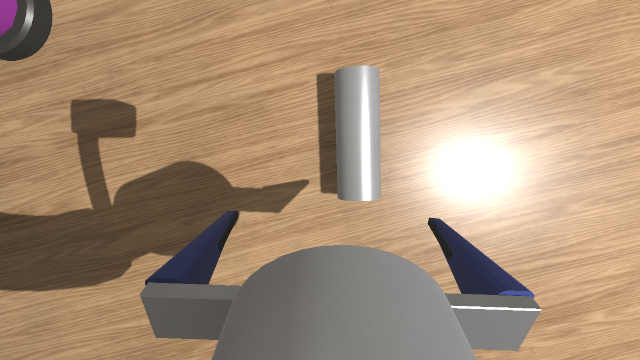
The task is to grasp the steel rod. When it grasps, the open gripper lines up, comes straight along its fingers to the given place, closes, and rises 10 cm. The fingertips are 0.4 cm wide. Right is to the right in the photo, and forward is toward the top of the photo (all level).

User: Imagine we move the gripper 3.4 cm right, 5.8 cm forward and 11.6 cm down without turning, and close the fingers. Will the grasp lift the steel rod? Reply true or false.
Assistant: true
